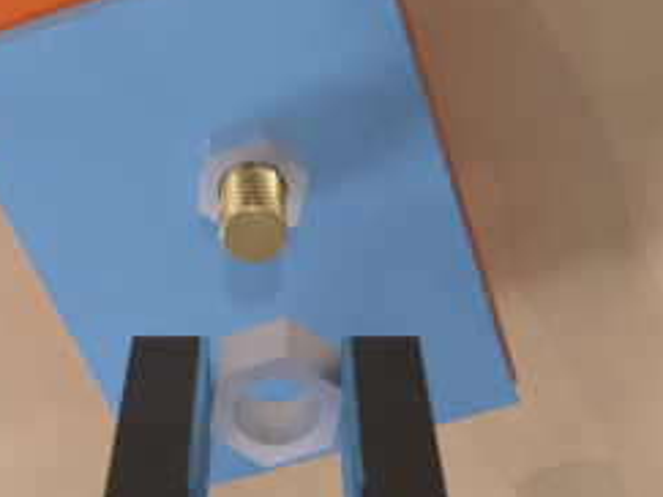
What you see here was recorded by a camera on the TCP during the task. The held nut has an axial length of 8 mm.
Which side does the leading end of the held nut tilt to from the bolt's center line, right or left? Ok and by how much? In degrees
0.8° right
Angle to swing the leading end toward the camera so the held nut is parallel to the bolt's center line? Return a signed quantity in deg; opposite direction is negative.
-0.3
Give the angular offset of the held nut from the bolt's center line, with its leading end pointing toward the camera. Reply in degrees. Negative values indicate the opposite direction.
0.3
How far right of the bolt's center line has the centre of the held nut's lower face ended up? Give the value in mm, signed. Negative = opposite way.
3.1
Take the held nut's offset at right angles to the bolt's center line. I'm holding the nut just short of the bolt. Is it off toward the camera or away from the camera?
It's off away from the camera.
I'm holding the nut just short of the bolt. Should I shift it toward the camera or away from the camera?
I should shift it toward the camera.
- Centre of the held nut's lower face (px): (275, 371)
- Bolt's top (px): (252, 237)
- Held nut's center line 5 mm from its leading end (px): (275, 395)
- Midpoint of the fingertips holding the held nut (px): (275, 381)
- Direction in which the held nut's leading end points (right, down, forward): [0.00, -0.52, 0.85]
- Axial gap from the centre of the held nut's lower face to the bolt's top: 22.7 mm
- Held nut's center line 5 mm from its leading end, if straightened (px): (276, 395)
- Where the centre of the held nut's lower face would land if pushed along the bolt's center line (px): (273, 277)
